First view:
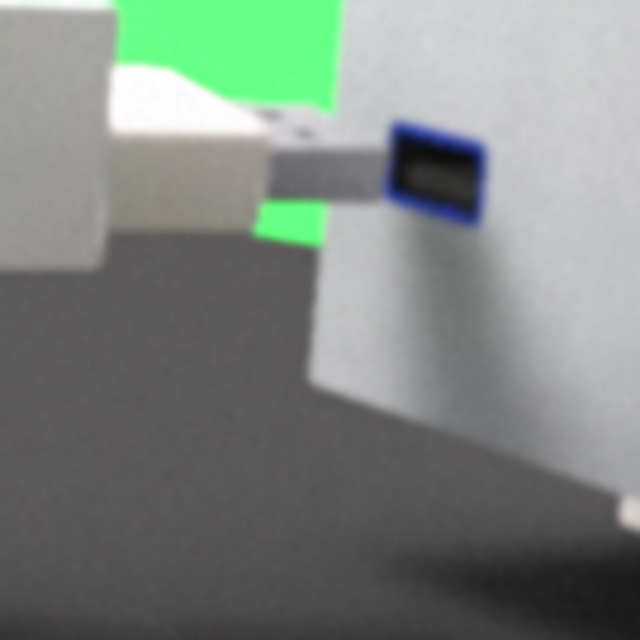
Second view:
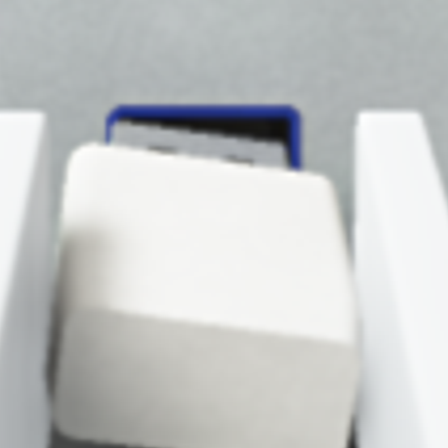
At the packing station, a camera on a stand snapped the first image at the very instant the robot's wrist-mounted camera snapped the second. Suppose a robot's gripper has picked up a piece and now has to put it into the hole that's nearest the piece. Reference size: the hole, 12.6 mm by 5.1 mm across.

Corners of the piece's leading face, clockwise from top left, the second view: (113, 121), (284, 144), (274, 205), (104, 181)
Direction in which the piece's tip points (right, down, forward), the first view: [0.83, -0.03, 0.56]
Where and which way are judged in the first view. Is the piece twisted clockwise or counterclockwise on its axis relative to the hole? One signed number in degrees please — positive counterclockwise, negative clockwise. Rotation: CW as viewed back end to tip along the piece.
-9
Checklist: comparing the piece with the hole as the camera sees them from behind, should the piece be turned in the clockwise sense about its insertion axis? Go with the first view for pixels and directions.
No
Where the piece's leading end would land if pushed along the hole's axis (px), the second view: (194, 131)
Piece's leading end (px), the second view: (194, 163)
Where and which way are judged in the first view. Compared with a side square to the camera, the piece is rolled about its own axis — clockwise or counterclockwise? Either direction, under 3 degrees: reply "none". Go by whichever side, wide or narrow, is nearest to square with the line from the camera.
Clockwise
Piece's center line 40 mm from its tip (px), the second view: (205, 382)
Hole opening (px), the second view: (204, 147)
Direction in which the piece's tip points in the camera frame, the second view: [-0.02, -0.33, 0.94]
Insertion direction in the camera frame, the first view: [0.83, -0.02, 0.55]
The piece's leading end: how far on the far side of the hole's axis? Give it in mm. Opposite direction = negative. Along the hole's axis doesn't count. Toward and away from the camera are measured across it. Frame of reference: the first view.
0.5
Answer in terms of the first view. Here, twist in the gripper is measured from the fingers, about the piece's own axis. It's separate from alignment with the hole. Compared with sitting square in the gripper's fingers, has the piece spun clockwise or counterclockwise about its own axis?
Clockwise
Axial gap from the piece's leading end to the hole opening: 7.8 mm
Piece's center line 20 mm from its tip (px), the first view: (118, 151)
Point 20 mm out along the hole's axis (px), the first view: (211, 170)
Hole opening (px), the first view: (435, 172)
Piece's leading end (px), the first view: (346, 153)
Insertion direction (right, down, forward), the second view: [-0.01, -0.33, 0.94]
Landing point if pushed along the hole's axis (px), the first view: (431, 155)
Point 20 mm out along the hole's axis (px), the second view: (206, 237)
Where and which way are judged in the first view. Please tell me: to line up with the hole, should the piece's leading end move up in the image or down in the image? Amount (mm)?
Down, 1.4 mm
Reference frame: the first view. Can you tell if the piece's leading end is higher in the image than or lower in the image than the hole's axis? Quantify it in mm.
Higher, 1.4 mm
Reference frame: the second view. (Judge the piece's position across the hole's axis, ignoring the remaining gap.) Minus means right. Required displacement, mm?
-0.7 mm
